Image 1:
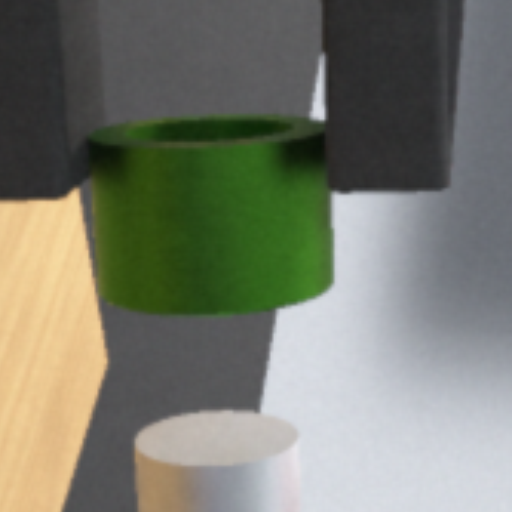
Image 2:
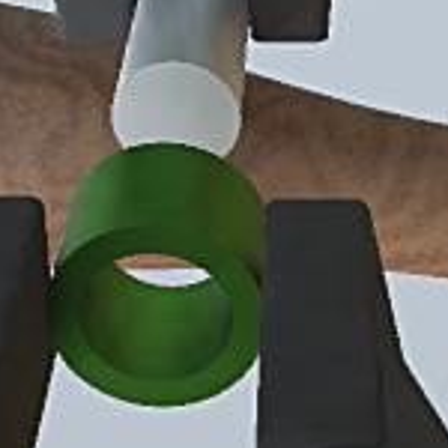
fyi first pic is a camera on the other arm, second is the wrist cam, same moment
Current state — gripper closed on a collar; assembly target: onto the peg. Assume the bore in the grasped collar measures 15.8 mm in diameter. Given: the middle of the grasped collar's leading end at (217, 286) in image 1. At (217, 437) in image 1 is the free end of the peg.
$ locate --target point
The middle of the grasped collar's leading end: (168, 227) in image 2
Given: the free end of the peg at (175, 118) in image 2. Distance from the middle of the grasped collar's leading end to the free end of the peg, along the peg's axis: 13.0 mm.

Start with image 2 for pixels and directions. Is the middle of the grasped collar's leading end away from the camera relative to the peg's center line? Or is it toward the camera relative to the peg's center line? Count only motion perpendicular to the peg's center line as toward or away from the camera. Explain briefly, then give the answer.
Image 2: leading end at (168, 227), peg at (175, 118)
Image 1: leading end at (217, 286), peg at (217, 437)
Let g be the gap along the axis, d the offset away from image 2's camera, and s the offset to the right in image 2
s ≈ 1.2 mm
In image 2 it looks 11.9 mm out along the axis: 0.54 g + 0.84 d - 0.01 s = 11.9
In image 1 it looks 14.2 mm out along the axis: 0.94 g + 0.32 d + 0.1 s = 14.2
Solving: g = 13.0 mm, d = 5.8 mm
Answer: away
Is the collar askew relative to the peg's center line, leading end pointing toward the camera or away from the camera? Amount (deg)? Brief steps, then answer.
If it were straight, the collar would be seen about 37° from end-on
It's seen about 37° from end-on
Its tail end leans 37 - 37 = 0°
Answer: 0°
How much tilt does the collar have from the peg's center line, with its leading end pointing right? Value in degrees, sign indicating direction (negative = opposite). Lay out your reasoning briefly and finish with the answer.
Leading end at (168, 227)
10 mm back along its center line: (160, 286)
If it were straight, that would be at (159, 287)
The difference has a component of 0.6 px right
At about 9.55 px/mm, that's 0.6 / 9.55 = 0.1 mm
Its tail end leans asin(0.1 / 10) = 1° that way, so its leading end points left
Answer: -1
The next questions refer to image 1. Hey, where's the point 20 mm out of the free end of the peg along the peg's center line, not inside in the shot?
(208, 226)
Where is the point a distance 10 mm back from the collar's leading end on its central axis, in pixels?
(212, 182)
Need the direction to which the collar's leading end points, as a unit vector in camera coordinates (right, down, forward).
[0.03, 0.97, 0.22]
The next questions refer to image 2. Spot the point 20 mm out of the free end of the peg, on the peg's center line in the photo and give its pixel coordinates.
(158, 222)
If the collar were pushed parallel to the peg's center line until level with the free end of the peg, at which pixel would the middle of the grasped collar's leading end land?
(179, 160)
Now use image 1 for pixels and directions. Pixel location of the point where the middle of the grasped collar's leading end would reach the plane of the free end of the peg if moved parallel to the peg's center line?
(222, 416)
